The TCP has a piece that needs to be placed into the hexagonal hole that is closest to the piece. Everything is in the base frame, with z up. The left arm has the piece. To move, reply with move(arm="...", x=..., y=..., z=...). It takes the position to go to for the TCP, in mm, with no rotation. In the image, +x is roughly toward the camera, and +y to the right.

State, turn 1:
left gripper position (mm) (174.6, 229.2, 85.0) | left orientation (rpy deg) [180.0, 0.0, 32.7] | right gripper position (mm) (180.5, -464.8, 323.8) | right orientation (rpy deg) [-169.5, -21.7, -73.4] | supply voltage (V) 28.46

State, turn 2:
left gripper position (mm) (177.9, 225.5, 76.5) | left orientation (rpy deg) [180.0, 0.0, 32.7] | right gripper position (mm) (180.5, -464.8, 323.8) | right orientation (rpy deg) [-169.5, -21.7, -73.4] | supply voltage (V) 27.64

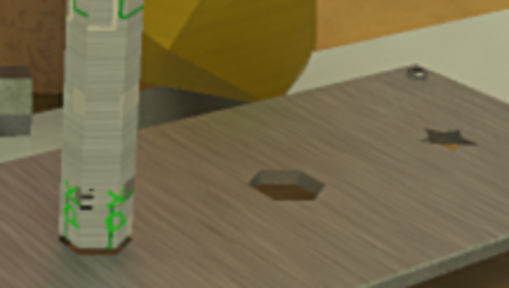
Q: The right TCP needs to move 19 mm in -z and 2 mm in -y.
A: move(arm="right", x=180.5, y=-466.8, z=304.8)
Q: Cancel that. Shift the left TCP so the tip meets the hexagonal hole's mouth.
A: move(arm="left", x=177.9, y=225.5, z=75.7)
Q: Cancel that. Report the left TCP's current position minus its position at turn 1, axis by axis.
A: (3.3, -3.7, -8.5)
